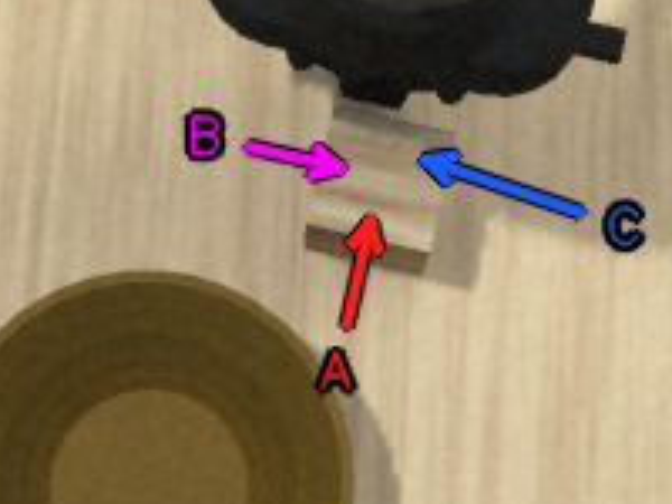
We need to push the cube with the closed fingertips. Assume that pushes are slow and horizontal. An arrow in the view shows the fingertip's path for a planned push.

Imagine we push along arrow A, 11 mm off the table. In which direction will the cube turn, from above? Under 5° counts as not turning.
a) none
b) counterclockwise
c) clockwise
a
